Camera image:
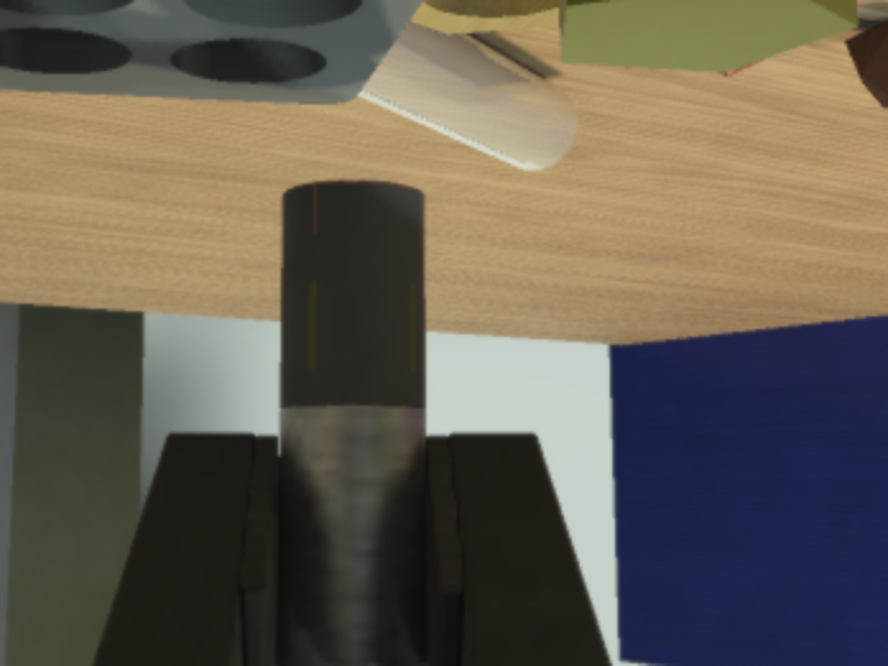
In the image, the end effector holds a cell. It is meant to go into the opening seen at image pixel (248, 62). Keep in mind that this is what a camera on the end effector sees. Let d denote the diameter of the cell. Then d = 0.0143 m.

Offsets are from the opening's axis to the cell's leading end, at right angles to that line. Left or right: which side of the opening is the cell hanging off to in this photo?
right
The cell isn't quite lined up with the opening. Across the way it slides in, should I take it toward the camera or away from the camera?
toward
